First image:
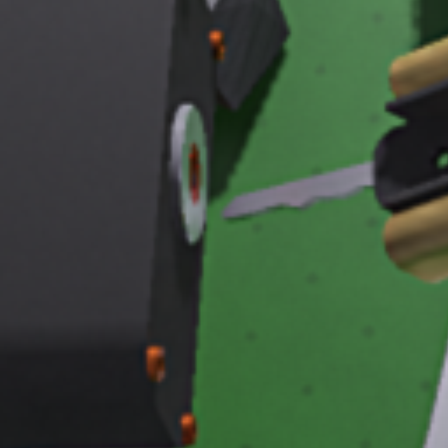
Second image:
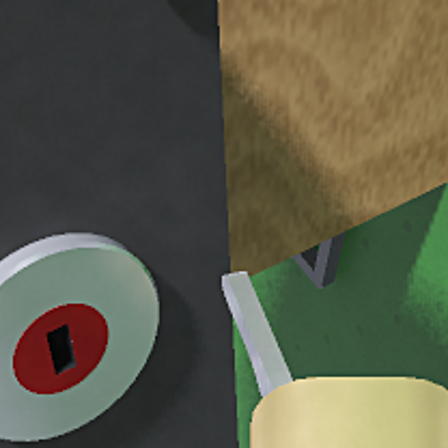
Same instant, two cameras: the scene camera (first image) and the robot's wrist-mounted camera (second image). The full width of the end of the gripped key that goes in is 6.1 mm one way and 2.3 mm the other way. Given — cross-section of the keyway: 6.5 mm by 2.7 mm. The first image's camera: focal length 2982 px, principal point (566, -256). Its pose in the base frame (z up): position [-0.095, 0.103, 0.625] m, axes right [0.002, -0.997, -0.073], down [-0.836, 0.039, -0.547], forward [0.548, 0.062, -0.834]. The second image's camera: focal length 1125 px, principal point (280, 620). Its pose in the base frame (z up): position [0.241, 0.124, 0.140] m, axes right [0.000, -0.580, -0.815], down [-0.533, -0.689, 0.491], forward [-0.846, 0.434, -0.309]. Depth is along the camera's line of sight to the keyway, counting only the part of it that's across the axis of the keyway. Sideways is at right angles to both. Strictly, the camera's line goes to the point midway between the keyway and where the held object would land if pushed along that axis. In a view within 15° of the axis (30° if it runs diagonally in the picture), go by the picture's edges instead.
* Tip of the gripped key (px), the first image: (225, 216)
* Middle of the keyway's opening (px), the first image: (194, 173)
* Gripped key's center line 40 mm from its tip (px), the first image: (406, 169)
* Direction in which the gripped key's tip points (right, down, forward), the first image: [-0.91, 0.27, 0.30]
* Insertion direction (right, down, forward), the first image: [-1.00, 0.04, 0.06]
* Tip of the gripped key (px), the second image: (231, 280)
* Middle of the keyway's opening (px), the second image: (61, 350)
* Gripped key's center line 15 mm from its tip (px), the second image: (265, 363)
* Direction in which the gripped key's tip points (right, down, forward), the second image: [-0.27, -0.78, 0.57]
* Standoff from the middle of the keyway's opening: 2.3 mm
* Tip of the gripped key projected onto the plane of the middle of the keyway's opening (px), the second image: (220, 269)
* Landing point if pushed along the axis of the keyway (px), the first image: (214, 216)

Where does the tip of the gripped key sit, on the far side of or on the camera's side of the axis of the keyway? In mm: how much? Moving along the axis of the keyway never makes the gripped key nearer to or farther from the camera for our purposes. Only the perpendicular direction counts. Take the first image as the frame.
Far side, 19.8 mm

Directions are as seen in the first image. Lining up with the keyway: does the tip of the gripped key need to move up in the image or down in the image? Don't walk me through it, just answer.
Up

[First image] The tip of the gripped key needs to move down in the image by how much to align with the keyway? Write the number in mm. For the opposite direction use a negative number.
-8.4

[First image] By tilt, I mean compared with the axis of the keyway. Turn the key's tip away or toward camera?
toward

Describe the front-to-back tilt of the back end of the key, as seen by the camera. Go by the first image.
Leaning toward the camera

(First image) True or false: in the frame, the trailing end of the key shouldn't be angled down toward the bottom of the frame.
False

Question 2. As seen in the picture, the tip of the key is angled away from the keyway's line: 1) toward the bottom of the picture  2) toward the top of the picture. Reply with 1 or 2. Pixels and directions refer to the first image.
1
